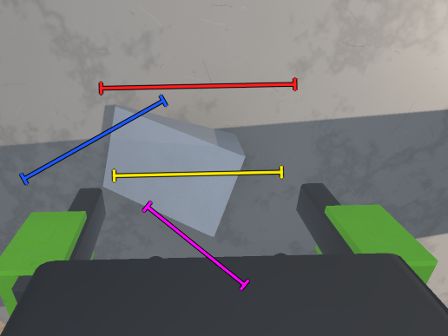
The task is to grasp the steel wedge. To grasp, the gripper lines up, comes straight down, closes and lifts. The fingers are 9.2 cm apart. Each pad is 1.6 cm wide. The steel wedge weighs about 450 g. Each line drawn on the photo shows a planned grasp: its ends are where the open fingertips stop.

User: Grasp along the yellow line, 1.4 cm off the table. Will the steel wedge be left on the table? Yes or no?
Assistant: Yes
